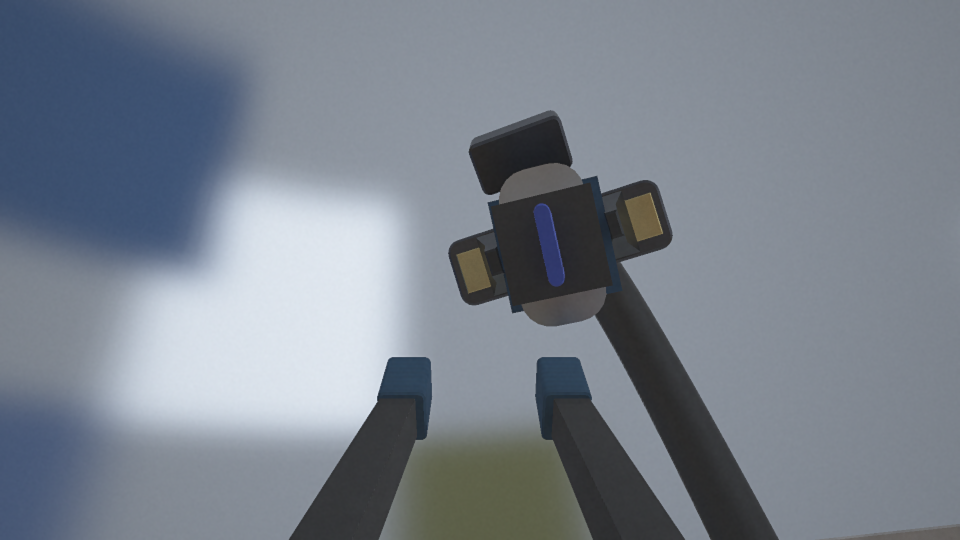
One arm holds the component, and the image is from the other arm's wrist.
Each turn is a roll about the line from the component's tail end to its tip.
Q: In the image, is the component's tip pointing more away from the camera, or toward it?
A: Toward

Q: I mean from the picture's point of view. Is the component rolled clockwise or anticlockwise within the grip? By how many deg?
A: Clockwise, 5 deg
